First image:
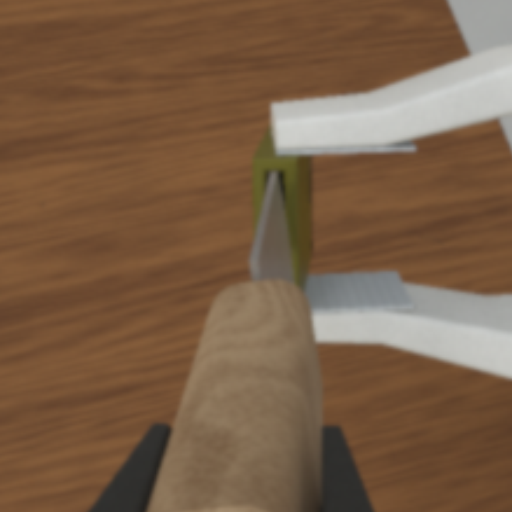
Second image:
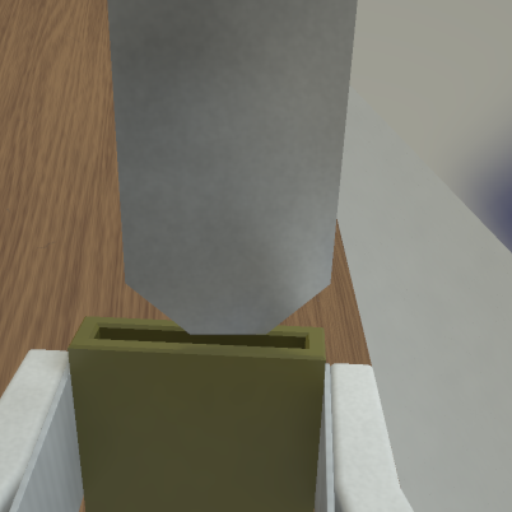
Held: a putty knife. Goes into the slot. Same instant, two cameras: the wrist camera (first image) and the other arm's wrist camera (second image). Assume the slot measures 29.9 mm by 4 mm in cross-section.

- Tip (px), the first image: [285, 224]
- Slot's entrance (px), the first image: [276, 239]
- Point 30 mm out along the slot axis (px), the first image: [259, 293]
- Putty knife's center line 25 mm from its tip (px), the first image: [279, 264]
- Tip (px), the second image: [228, 333]
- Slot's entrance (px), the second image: [201, 335]
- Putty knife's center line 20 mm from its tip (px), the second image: [231, 195]
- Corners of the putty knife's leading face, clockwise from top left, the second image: [190, 332], [266, 331], [266, 334], [190, 334]
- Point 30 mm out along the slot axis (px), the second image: [198, 120]
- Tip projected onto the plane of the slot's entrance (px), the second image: [228, 344]
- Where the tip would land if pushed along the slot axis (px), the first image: [286, 221]
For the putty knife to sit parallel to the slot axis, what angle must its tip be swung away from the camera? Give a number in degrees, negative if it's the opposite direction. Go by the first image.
-2
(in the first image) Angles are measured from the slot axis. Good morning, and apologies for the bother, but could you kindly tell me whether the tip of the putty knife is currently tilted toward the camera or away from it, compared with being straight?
Away
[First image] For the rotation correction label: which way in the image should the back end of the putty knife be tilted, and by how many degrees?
Left, 2°
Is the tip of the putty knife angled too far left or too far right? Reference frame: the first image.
Too far left
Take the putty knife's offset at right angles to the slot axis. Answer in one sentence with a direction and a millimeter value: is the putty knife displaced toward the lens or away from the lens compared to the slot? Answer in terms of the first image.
It is displaced 4.5 mm toward the lens.
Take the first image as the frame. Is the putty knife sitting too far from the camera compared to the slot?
No
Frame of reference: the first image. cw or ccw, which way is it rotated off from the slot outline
ccw
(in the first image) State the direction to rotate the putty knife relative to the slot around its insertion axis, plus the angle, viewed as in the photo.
clockwise, 7°
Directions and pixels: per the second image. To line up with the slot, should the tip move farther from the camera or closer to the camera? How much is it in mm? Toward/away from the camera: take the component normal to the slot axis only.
2.6 mm farther
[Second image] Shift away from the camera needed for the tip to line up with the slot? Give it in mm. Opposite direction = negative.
2.6
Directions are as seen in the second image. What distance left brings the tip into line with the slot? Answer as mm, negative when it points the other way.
3.8
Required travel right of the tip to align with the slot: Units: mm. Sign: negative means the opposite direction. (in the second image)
-3.8
